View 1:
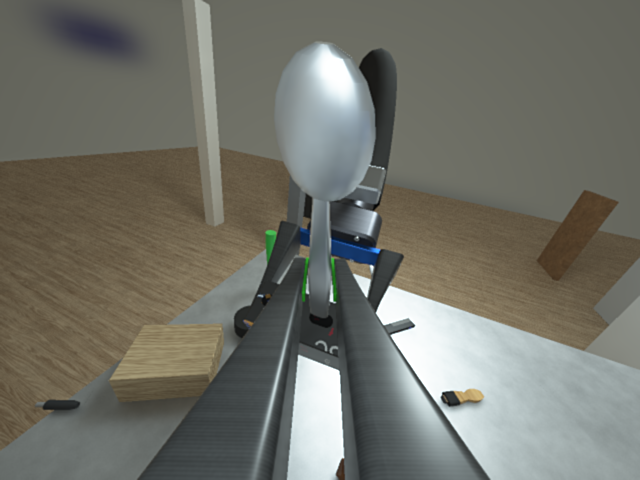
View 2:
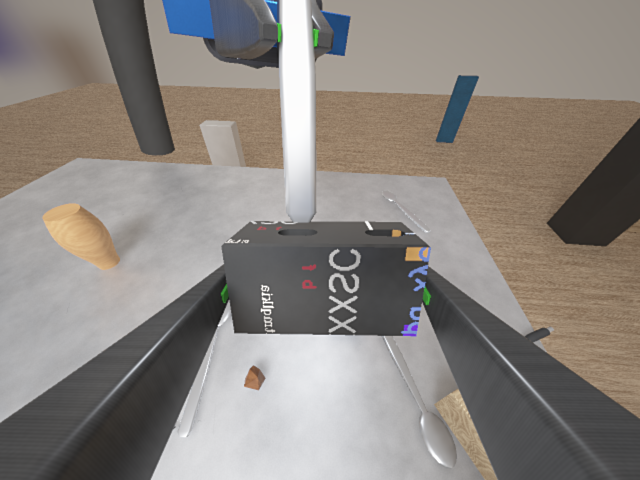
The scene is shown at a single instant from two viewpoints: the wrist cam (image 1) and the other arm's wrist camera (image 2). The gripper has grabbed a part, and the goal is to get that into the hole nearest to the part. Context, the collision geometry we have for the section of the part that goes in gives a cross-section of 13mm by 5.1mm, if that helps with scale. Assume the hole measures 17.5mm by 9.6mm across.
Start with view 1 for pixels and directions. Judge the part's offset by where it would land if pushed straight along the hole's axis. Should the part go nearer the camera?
Yes
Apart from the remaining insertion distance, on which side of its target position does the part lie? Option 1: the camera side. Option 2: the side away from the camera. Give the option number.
2
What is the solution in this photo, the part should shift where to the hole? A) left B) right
B
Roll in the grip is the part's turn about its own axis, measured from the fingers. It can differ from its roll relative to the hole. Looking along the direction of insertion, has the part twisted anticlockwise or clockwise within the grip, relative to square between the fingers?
clockwise
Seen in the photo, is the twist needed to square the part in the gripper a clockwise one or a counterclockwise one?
It's a counterclockwise twist.
